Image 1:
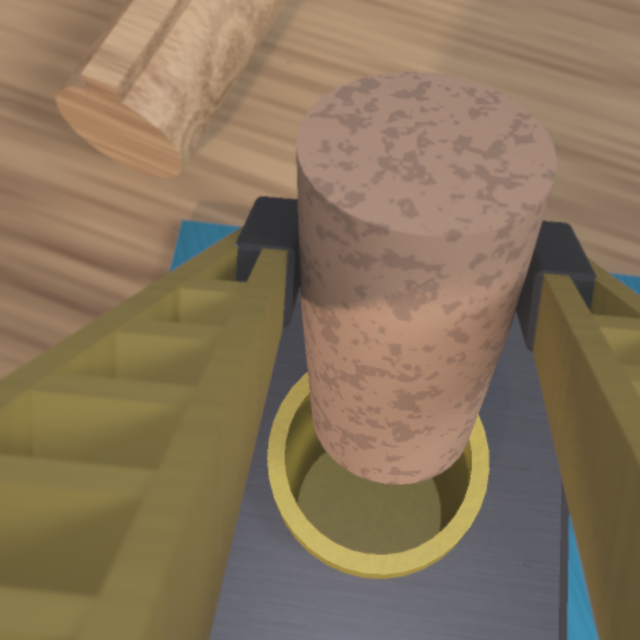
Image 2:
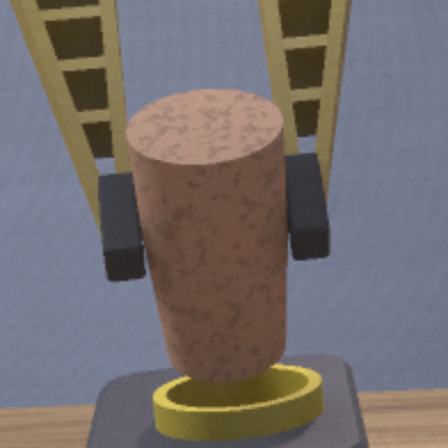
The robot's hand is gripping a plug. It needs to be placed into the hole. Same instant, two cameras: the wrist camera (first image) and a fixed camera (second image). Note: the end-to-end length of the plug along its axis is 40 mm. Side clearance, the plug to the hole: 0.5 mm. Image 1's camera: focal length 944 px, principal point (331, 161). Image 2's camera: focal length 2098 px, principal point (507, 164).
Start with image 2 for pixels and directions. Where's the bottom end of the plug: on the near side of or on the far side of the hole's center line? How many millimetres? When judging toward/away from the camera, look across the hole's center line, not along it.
near side, 3.3 mm
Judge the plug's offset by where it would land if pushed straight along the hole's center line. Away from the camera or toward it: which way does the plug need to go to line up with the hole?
away
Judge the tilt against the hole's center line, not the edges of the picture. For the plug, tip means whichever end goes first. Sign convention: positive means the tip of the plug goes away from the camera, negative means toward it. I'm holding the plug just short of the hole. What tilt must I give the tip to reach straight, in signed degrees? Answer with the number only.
-21
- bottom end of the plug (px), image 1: (391, 412)
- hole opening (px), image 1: (378, 454)
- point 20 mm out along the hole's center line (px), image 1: (385, 411)
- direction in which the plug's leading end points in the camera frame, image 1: [-0.04, 0.77, 0.64]
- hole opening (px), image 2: (237, 387)
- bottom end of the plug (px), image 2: (227, 347)
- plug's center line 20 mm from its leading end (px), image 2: (216, 240)
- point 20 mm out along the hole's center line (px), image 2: (225, 265)
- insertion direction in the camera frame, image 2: [0.07, 0.98, 0.17]
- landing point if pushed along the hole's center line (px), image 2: (231, 393)
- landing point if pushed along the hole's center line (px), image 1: (388, 428)
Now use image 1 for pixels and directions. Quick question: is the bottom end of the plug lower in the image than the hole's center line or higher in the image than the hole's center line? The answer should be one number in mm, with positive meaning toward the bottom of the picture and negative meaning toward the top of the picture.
-3.2
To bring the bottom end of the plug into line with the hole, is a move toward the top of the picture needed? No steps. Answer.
no
